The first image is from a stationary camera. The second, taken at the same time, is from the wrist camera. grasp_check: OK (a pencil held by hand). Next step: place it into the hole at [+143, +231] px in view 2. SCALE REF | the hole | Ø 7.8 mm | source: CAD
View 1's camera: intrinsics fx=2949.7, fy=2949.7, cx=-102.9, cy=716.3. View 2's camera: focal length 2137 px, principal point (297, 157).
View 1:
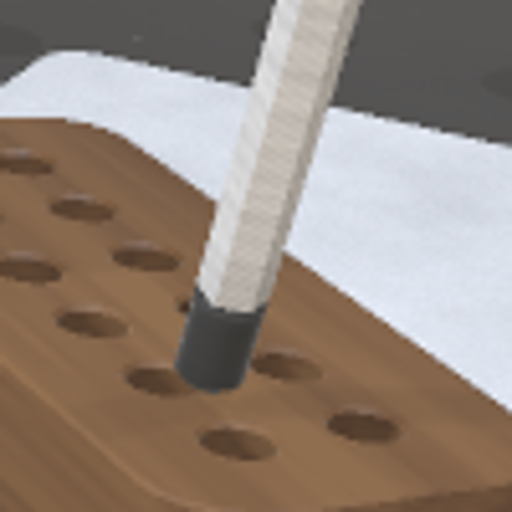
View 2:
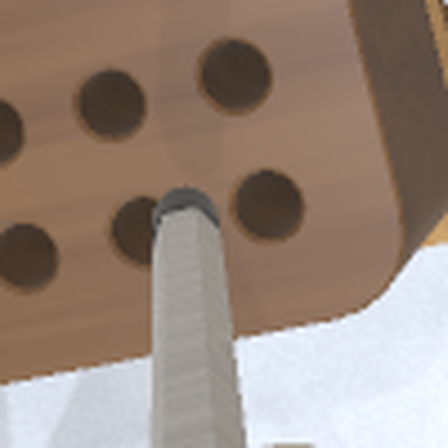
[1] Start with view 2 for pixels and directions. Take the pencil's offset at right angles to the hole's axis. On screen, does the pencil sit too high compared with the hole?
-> Yes
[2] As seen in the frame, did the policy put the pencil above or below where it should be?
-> Above
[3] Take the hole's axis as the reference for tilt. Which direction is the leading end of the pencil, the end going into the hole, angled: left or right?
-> left
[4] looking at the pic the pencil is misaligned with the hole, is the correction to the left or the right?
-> to the left
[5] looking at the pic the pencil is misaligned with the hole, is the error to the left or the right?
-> to the right
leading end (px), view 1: (208, 375)
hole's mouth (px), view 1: (163, 378)
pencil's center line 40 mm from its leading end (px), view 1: (306, 41)
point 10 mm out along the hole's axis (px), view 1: (177, 287)
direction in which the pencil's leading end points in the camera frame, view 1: [-0.15, 0.67, 0.73]
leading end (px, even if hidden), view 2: (185, 217)
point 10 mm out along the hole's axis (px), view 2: (116, 251)
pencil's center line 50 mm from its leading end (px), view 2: (192, 336)
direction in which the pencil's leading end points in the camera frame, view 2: [-0.06, -0.18, 0.98]
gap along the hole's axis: 3 mm
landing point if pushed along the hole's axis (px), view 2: (192, 211)
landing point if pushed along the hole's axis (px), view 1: (203, 402)
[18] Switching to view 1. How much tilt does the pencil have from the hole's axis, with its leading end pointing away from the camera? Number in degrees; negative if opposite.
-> 16
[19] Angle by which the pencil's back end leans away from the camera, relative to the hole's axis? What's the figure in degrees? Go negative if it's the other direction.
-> -16
